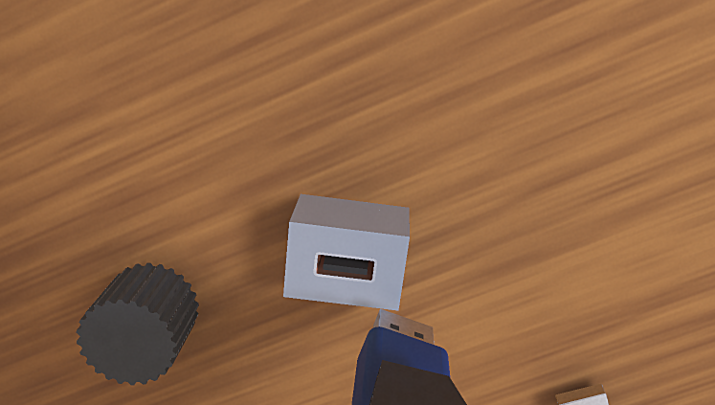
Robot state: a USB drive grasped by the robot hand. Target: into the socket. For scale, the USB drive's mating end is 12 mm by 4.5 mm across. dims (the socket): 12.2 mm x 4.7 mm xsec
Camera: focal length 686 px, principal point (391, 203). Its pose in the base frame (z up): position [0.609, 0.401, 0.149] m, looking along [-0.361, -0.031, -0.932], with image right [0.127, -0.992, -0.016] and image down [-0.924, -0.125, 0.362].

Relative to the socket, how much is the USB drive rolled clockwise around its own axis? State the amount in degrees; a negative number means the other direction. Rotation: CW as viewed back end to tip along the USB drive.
13
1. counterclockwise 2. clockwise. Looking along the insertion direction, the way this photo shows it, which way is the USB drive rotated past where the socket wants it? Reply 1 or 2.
2
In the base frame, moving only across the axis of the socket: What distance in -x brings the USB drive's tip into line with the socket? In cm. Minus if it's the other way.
-0.89
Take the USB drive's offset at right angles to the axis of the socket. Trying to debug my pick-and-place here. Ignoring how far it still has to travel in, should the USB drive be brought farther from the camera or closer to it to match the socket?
Closer
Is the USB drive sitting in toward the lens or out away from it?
out
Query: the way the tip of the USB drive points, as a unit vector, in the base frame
[-0.03, -0.01, -1.00]
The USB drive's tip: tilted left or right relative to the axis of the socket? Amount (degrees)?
Right, 1°
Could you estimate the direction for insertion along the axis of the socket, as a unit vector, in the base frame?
[0.00, 0.00, -1.00]
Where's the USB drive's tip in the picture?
(403, 326)
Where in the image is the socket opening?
(345, 267)
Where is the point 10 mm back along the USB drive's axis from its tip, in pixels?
(402, 351)
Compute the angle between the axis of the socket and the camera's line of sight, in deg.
27°
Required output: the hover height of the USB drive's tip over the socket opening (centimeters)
0.63 cm
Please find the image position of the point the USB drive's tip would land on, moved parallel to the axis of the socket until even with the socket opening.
(403, 311)
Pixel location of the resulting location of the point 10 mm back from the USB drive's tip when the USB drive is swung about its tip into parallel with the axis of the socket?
(403, 352)
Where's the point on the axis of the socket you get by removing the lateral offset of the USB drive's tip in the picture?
(342, 281)
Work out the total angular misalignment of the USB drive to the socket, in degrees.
2°
